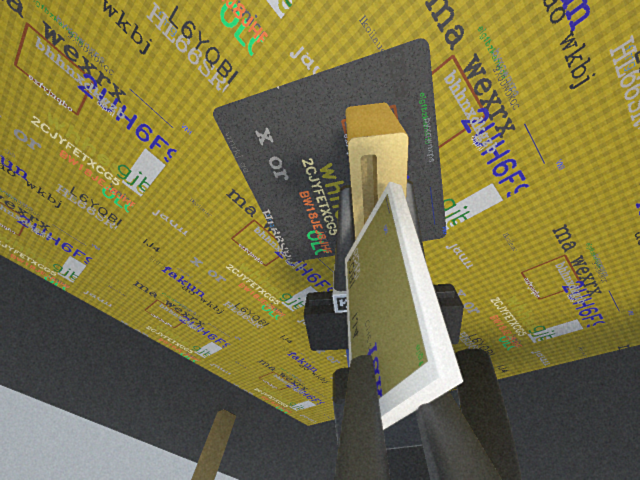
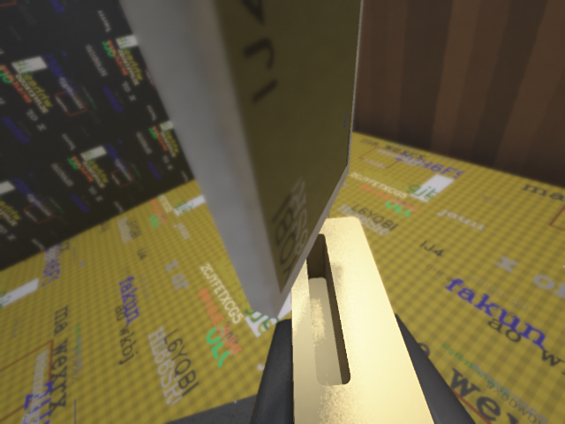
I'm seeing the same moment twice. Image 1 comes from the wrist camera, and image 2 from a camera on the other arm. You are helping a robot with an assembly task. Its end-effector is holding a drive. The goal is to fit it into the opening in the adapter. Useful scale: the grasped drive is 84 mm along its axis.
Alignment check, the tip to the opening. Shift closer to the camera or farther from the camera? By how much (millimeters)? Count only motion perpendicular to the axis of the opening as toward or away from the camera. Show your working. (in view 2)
View 2: tip at (310, 224), opening at (321, 290)
View 1: tip at (370, 226), opening at (370, 201)
Let g be the gap along the axis, d the offset away from view 2's camera, and s the offset to the right in view 2
s ≈ -2.5 mm
In view 2 it looks 17.0 mm out along the axis: 0.59 g + 0.81 d + 0.02 s = 17.0
In view 1 it looks 12.2 mm out along the axis: 0.48 g - 0.86 d + 0.16 s = 12.2
Solving: g = 27.7 mm, d = 0.8 mm
=> 0.8 mm closer
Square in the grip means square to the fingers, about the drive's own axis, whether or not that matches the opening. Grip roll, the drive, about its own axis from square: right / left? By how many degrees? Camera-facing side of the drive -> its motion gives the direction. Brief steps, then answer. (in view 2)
Across its tip, its midline runs from (299, 221) to (321, 227)
Square in the fingers, that would run from (298, 225) to (322, 223)
So it's rolled about 26° left
=> 26° left
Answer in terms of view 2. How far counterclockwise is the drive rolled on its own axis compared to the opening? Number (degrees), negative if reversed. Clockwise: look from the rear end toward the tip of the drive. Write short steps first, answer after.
Across its tip, its midline runs from (299, 221) to (321, 227)
Matched to the opening, that would run from (298, 225) to (322, 223)
So it's rolled about 26° clockwise
=> -26
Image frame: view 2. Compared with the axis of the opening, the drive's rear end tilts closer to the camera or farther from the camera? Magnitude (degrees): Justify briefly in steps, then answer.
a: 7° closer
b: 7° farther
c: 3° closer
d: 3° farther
If it were straight, the drive would be seen about 50° from end-on
It's seen about 43° from end-on
Its rear end leans 50 - 43 = 7° closer to the camera, so its tip points farther from the camera
=> a
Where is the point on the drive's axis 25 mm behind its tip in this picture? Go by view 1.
(375, 263)
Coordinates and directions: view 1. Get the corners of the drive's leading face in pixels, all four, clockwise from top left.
(389, 181), (402, 185), (355, 262), (344, 259)
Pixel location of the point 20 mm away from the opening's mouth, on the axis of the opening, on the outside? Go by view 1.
(373, 219)
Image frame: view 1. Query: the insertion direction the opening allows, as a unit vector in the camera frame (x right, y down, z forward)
[0.03, -0.58, 0.81]
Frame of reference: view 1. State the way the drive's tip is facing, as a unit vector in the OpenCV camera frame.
[0.01, -0.68, 0.73]
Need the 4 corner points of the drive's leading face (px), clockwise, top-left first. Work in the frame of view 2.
(330, 167), (349, 171), (276, 320), (249, 308)
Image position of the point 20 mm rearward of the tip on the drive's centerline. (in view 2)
(307, 161)
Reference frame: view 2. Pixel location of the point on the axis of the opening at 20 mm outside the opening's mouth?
(320, 247)
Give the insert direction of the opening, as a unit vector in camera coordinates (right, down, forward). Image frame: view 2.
[0.09, 0.79, 0.60]
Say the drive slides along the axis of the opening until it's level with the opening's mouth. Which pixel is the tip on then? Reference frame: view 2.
(314, 288)
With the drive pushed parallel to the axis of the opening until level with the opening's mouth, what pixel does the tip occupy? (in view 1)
(366, 200)
